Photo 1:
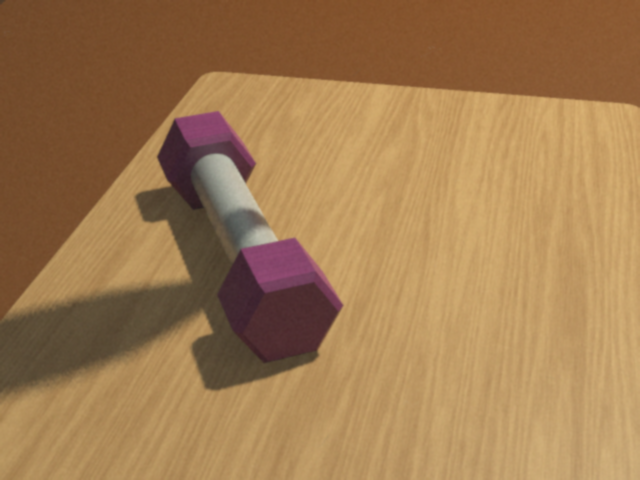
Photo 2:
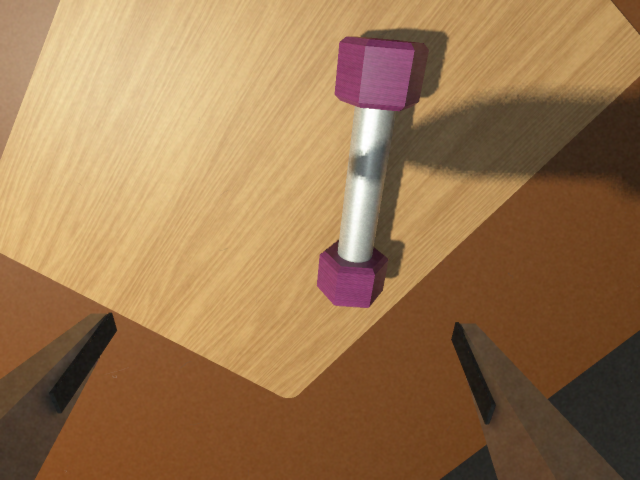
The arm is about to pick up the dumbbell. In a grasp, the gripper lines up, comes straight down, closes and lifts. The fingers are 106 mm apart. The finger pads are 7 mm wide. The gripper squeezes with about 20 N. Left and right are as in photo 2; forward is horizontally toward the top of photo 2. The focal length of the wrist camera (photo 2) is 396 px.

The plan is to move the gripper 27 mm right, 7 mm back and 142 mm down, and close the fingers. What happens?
It's held firmly, and lifts cleanly.

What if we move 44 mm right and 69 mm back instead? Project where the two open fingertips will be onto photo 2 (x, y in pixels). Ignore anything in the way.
(269, 457) and (536, 464)

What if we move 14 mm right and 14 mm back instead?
(167, 355) and (489, 363)

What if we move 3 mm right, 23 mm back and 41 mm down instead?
(180, 299) and (425, 306)

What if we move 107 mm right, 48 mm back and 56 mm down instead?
(408, 324) and (623, 330)
